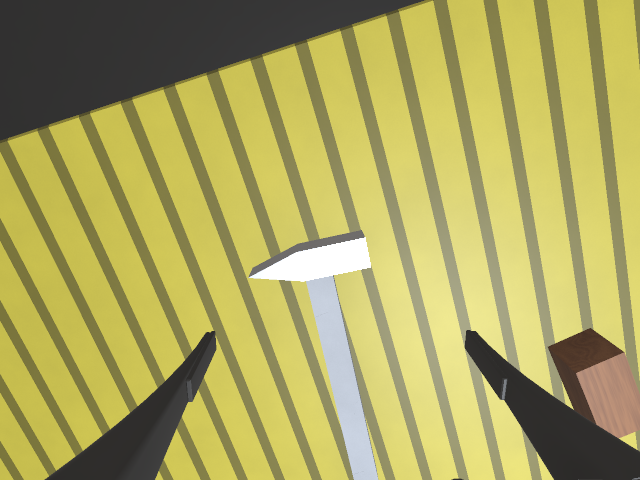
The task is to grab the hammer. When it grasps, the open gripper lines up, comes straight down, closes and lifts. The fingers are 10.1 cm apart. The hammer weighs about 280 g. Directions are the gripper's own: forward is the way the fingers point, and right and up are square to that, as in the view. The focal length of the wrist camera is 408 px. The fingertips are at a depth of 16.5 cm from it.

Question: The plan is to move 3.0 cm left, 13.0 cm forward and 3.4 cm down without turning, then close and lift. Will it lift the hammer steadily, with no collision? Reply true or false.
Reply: true

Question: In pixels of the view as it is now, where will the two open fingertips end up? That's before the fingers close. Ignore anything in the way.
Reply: (219, 293) and (357, 292)

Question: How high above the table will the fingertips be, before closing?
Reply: 0.9 cm
